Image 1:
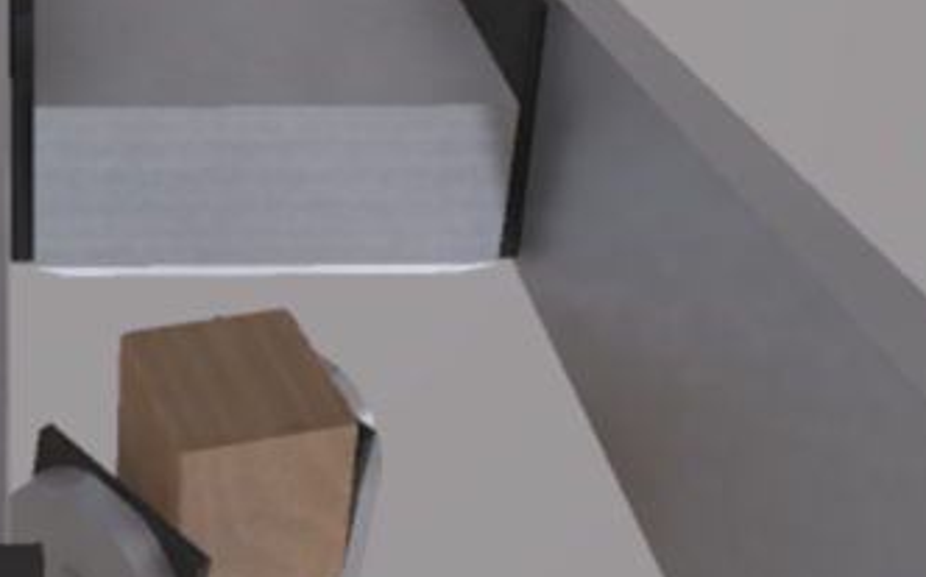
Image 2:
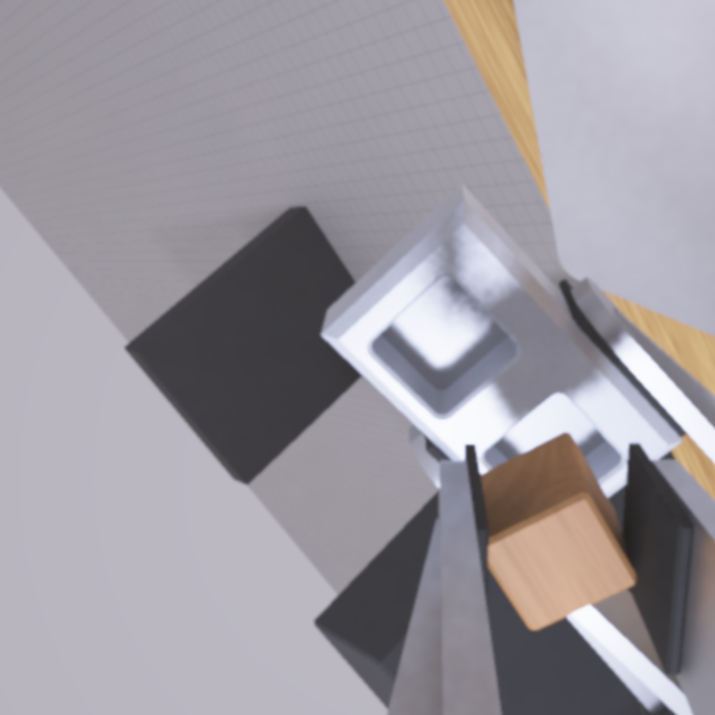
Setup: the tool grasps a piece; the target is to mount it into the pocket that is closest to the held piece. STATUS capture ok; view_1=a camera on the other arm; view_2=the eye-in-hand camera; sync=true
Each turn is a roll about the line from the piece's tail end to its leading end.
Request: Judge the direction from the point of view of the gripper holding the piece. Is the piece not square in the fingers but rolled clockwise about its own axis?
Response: no

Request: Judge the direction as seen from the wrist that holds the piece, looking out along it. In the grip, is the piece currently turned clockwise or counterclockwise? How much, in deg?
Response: counterclockwise, 30 degrees

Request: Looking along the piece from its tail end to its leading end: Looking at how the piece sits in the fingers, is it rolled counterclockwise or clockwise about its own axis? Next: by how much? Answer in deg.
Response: counterclockwise, 30 degrees

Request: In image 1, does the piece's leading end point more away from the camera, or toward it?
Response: toward
